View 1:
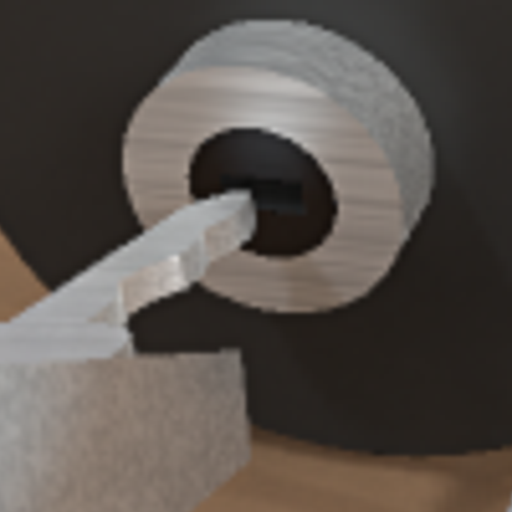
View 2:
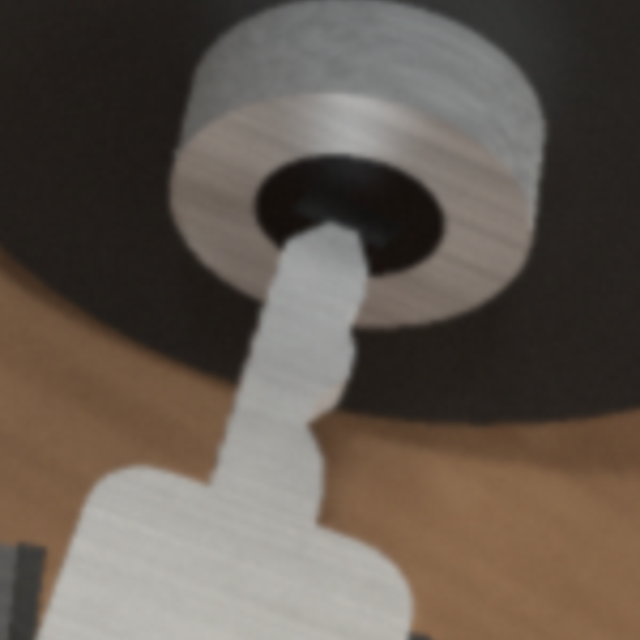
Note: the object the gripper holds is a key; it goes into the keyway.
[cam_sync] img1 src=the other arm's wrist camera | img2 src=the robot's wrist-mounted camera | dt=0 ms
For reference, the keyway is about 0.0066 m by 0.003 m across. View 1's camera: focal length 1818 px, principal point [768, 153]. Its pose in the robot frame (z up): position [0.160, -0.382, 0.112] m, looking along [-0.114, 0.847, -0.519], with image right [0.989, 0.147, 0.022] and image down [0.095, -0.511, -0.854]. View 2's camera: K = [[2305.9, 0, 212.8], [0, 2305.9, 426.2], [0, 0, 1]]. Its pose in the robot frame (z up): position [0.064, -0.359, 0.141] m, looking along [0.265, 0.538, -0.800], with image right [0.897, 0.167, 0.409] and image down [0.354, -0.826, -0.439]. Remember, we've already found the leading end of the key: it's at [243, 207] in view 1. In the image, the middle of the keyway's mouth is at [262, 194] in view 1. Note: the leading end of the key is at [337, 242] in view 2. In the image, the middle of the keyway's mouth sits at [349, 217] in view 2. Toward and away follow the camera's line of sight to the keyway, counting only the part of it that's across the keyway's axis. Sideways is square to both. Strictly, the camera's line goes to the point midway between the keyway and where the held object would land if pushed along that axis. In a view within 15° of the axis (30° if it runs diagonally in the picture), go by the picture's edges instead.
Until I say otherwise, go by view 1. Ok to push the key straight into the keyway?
Not yet. Swing the key's tail end 12.0 degrees right and 3.2 degrees farther from the camera, pivoting on its tip. Twist it 10.8 degrees clockwise, as seen from its tail end. Move the key 0.6 mm right. Then slide it straight in.
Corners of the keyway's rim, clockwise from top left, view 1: [219, 173], [300, 182], [305, 214], [225, 206]
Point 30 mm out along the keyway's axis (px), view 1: [84, 440]
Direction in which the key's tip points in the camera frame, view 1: [0.28, -0.34, 0.90]
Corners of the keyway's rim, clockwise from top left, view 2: [313, 184], [406, 225], [384, 249], [291, 209]
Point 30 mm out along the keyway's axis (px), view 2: [276, 637]
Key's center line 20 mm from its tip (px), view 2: [272, 467]
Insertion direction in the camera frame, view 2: [0.17, -0.83, 0.54]
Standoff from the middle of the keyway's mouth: 2.4 mm
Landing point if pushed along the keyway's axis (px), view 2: [342, 212]
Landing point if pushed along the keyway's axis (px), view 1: [255, 191]
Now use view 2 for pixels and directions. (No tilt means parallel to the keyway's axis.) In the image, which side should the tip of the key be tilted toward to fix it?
Left
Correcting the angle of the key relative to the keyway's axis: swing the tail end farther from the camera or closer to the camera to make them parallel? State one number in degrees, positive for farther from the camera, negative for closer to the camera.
11.8
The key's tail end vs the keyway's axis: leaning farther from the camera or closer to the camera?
Closer
